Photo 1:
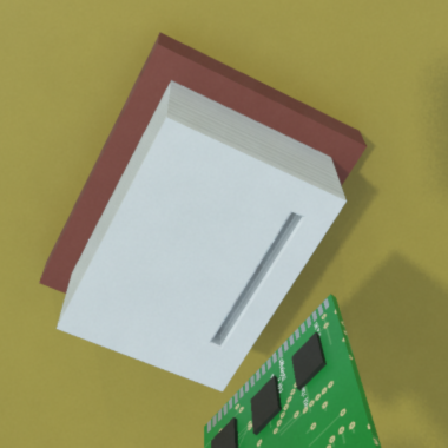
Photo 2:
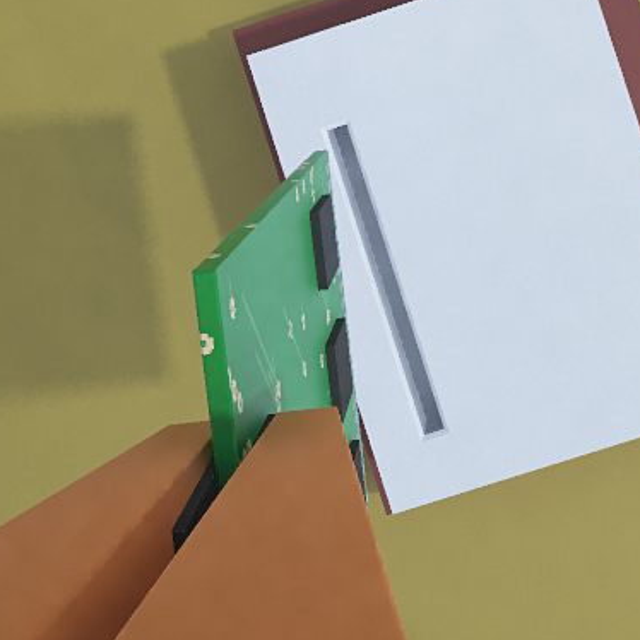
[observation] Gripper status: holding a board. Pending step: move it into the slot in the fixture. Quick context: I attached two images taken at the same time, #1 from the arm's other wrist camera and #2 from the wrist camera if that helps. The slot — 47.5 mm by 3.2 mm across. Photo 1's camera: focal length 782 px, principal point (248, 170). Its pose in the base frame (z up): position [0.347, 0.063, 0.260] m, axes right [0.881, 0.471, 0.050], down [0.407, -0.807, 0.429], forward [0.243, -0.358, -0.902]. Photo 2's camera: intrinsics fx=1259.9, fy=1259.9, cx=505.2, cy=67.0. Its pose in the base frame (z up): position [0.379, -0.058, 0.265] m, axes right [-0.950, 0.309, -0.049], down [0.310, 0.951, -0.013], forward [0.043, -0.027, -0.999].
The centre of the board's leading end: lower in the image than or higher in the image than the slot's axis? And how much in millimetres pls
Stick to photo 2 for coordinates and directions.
lower, 2 mm
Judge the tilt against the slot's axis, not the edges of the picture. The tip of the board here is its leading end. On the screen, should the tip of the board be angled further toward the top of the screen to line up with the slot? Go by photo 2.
No
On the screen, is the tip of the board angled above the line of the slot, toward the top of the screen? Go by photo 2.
Yes
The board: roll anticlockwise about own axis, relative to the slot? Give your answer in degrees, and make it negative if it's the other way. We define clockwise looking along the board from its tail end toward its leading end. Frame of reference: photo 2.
-12.0
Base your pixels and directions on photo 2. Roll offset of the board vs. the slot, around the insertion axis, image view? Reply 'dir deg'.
cw 12.0
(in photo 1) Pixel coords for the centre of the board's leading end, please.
(268, 363)
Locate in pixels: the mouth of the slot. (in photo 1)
(255, 283)
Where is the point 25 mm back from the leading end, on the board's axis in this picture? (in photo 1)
(276, 432)
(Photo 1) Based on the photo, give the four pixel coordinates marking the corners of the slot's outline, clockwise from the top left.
(292, 213), (302, 217), (220, 347), (210, 343)
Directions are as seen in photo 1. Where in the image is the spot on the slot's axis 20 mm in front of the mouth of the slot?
(259, 327)
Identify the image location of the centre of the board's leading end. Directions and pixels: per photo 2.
(343, 339)
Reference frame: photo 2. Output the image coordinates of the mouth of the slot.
(384, 279)
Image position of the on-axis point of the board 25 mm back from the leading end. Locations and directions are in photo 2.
(318, 406)
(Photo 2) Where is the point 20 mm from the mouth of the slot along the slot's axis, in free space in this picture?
(362, 303)
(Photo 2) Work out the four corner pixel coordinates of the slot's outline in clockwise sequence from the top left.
(325, 130), (345, 124), (443, 430), (423, 436)
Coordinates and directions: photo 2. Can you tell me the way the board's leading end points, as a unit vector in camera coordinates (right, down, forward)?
[-0.03, -0.05, 1.00]
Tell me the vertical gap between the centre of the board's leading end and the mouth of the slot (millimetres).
36 mm
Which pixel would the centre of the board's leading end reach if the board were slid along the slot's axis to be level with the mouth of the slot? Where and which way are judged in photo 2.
(385, 290)
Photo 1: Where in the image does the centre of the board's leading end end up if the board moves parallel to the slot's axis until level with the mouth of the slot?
(258, 279)
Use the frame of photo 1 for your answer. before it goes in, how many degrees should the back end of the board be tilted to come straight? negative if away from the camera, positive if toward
-5.9°
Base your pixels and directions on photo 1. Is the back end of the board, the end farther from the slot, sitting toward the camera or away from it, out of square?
Toward the camera
